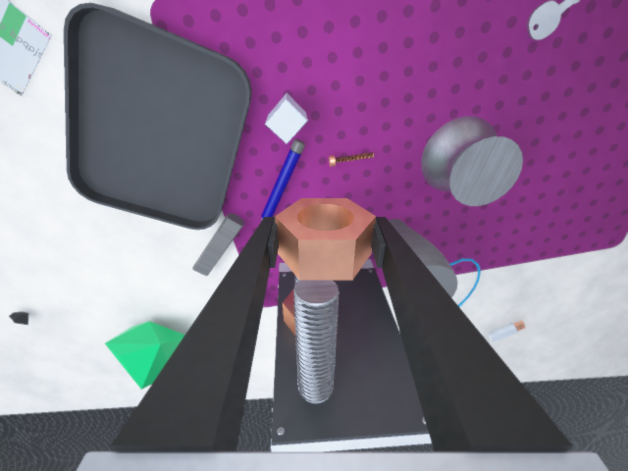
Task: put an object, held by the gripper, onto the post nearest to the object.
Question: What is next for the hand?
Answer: Move the object 3.9 mm left and 0.6 mm farther from the camera. Then push it straight on.
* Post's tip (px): (316, 288)
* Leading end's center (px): (324, 254)
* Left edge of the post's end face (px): (295, 288)
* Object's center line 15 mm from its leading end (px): (325, 226)
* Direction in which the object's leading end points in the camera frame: [0.00, 0.85, 0.52]
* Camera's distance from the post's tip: 15.8 cm
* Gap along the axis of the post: 22.1 mm
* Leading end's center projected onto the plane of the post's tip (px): (323, 289)
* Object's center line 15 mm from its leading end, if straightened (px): (325, 226)
